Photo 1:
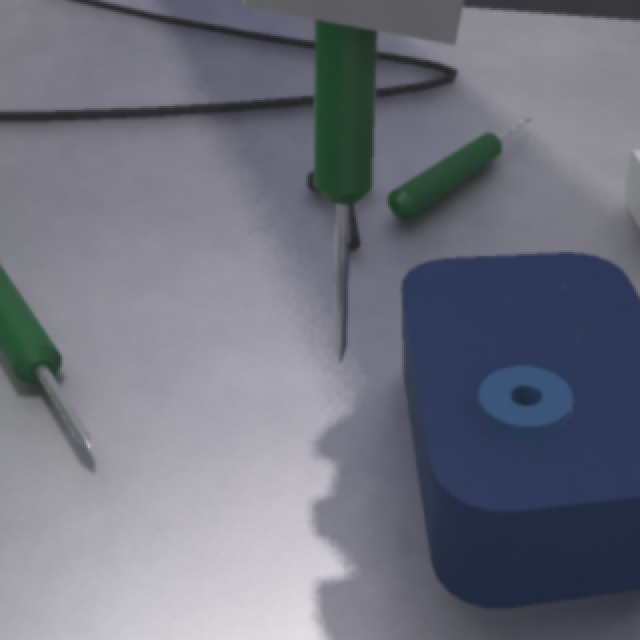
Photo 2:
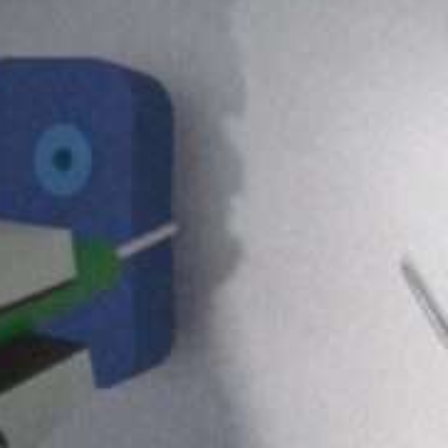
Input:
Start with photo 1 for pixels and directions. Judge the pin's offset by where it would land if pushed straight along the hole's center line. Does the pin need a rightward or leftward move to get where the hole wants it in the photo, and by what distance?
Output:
Rightward, 27 mm
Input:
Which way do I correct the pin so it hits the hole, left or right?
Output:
right
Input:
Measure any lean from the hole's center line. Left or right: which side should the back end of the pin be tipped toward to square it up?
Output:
Left
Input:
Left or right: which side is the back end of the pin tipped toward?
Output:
Right
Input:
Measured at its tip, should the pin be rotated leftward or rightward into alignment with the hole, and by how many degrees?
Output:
Rightward, 3°
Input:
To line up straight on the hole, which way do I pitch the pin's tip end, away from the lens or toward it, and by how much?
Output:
Away from the lens, 11°
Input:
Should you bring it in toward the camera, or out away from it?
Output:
In toward the camera
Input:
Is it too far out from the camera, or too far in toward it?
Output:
Too far out from the camera, 7 mm.
